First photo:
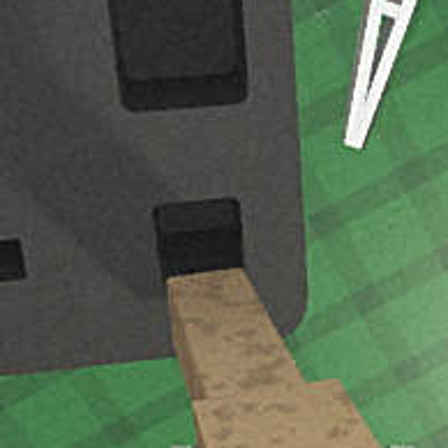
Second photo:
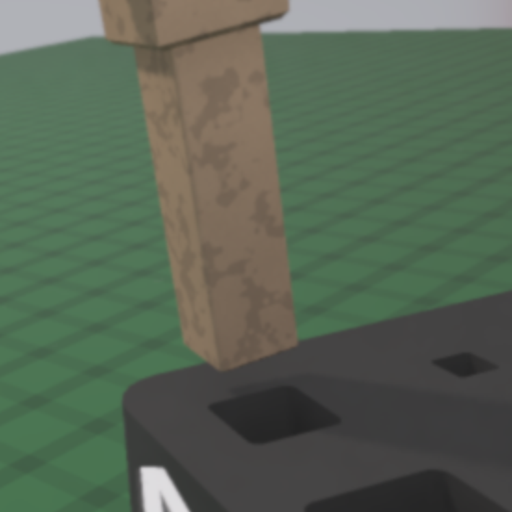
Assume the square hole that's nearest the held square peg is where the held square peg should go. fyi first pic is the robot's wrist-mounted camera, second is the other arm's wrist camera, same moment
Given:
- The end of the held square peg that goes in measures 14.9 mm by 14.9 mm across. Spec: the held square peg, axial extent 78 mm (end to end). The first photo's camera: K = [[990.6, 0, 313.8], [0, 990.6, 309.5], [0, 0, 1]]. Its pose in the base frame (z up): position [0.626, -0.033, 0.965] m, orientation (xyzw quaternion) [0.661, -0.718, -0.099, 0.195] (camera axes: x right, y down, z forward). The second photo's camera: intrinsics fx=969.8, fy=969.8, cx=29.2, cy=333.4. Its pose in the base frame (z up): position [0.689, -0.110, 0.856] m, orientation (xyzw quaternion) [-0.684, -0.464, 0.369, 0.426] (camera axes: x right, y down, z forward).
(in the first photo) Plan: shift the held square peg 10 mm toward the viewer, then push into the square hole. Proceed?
Not yet. Tilt the held square peg's rear end 6 deg to the left, pivoting on its tip. Then make that move, and guide it straight in.
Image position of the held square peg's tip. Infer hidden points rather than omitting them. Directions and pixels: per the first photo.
(208, 307)
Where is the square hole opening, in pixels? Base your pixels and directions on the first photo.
(200, 241)
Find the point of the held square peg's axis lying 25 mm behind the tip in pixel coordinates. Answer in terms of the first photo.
(232, 363)
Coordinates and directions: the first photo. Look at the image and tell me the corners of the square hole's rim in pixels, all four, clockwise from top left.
(151, 204), (239, 196), (246, 277), (161, 285)
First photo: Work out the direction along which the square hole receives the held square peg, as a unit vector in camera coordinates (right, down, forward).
[-0.15, -0.40, 0.90]
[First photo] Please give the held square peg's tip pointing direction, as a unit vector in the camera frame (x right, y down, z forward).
[-0.26, -0.39, 0.89]
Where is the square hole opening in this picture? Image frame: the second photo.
(272, 413)
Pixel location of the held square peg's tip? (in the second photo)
(239, 346)
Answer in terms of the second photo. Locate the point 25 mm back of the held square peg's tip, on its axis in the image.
(220, 210)
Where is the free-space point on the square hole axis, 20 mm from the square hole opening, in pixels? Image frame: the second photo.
(270, 301)
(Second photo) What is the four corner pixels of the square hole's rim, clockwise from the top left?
(203, 405), (290, 383), (347, 422), (253, 446)
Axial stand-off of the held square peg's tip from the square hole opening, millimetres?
9 mm
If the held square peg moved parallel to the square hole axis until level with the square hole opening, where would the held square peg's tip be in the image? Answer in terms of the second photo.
(241, 390)
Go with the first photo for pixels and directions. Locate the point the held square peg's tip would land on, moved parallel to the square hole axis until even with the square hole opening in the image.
(205, 290)
